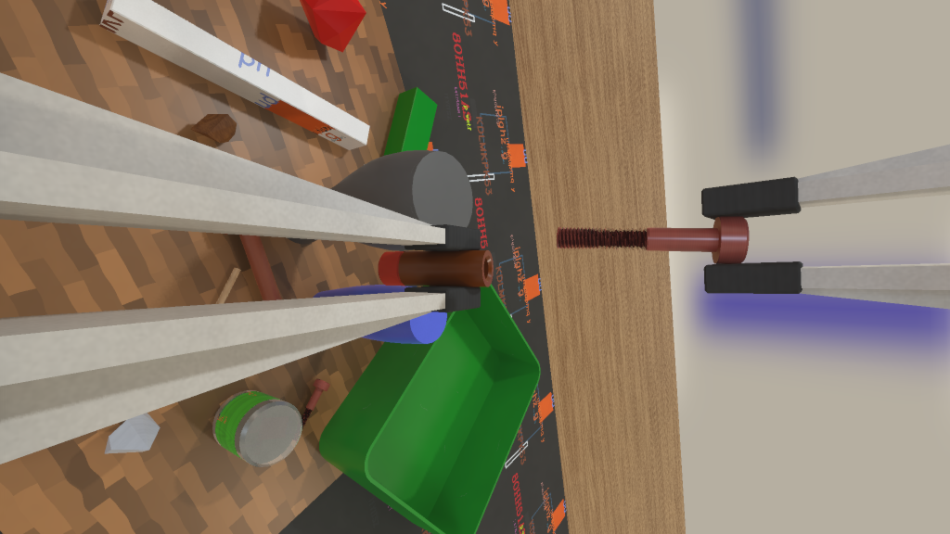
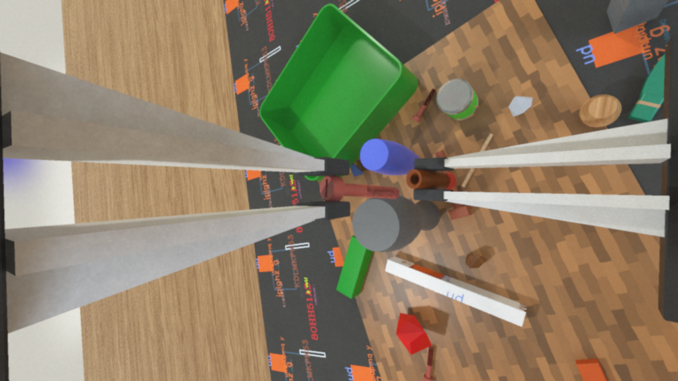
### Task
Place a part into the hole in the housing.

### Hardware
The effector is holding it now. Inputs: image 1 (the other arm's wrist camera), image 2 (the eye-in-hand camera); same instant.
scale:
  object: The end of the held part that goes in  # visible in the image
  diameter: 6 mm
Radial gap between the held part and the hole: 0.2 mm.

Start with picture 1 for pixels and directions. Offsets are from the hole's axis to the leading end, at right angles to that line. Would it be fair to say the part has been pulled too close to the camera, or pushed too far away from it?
pulled
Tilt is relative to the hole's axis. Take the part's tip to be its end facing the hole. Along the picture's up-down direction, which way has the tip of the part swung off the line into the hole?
Upward
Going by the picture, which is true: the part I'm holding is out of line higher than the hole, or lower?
higher
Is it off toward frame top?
Yes
